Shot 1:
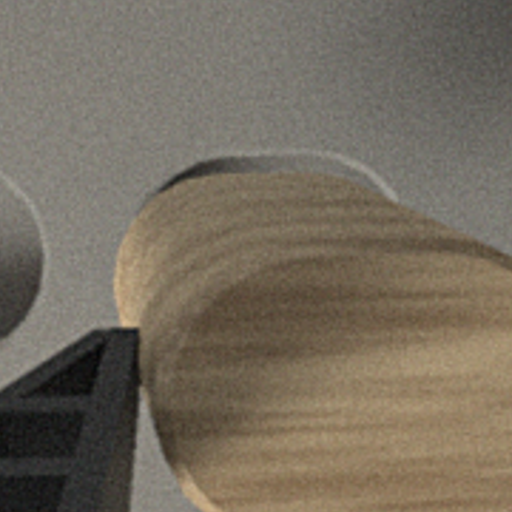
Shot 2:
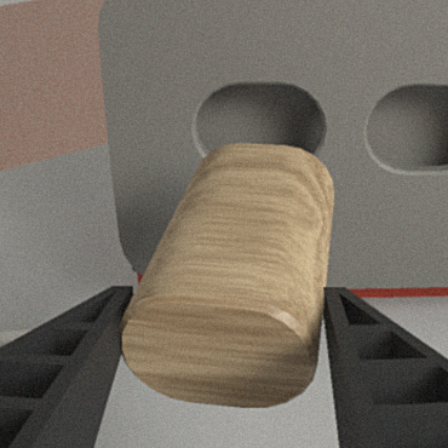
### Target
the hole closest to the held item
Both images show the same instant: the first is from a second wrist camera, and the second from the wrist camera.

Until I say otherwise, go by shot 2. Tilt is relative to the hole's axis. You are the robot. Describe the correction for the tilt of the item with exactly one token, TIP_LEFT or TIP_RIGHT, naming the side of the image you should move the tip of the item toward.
TIP_LEFT
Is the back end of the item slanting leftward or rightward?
It slants leftward.
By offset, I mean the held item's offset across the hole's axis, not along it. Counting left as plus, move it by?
1.7 mm
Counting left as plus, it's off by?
-1.7 mm
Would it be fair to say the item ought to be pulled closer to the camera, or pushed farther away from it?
pulled
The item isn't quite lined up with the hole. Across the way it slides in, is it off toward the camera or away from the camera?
away
